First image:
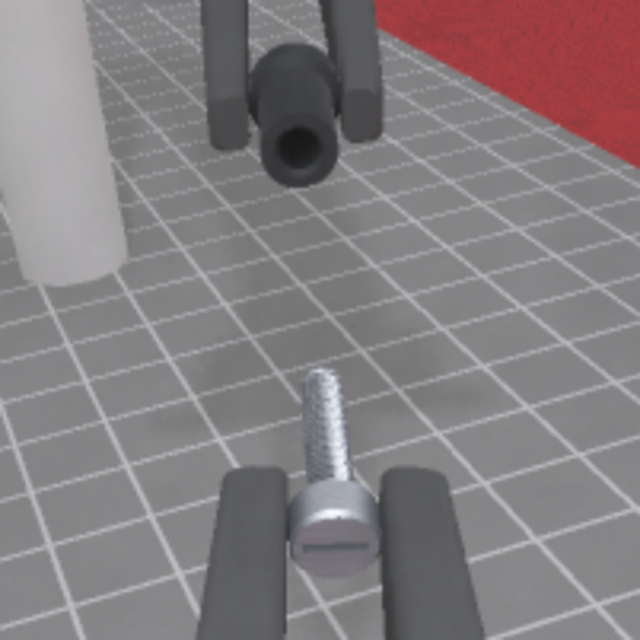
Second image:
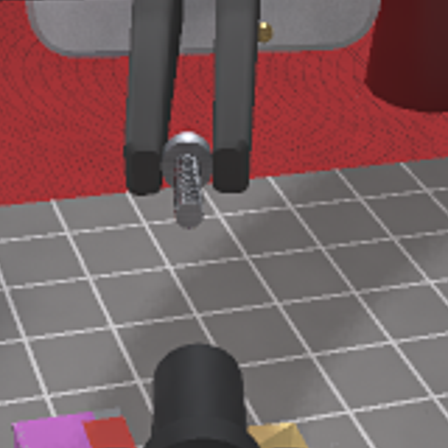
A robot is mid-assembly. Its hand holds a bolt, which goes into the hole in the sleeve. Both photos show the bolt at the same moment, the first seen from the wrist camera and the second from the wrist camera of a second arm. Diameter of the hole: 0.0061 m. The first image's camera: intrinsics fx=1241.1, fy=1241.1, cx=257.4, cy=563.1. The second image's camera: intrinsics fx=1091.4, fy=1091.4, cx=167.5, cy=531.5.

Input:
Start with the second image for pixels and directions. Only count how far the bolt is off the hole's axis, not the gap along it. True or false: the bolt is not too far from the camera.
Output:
False
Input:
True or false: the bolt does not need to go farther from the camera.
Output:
True
